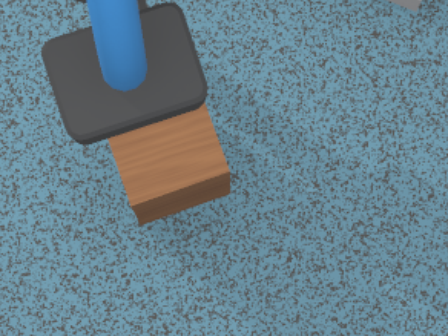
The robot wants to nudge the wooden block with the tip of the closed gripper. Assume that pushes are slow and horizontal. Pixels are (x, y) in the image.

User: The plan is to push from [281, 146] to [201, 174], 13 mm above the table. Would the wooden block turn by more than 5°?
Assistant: Yes.
